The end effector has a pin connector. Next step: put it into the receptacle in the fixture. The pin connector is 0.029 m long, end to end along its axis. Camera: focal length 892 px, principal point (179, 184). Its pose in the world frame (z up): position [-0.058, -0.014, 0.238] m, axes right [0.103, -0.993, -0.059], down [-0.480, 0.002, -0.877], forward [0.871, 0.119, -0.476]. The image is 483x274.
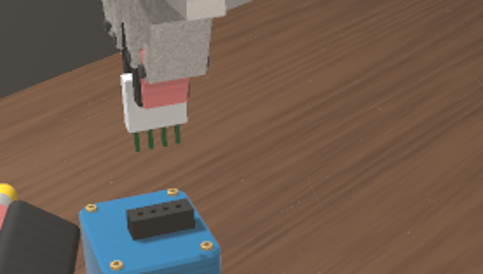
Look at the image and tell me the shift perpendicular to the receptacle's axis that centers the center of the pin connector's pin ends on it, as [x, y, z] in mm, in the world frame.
[6.4, 2.2, 0.0]
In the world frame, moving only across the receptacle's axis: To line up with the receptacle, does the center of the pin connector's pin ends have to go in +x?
Yes
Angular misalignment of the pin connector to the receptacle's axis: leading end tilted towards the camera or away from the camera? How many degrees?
Away, 2°
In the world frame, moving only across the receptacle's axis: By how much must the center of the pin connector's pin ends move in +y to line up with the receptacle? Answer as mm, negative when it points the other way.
2.2
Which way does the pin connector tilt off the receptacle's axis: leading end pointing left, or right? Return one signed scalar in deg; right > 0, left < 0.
0
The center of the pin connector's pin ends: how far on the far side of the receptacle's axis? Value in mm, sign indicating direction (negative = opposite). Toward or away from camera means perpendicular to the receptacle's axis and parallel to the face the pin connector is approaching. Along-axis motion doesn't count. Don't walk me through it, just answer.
-6.7
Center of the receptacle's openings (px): (159, 209)
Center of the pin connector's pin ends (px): (157, 146)
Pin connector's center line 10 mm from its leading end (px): (156, 122)
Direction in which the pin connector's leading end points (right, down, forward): [0.05, 0.86, 0.50]
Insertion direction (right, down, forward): [0.06, 0.88, 0.48]
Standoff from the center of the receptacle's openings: 30.0 mm
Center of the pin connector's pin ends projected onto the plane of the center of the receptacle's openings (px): (163, 218)
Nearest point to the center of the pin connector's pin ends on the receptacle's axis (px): (154, 139)
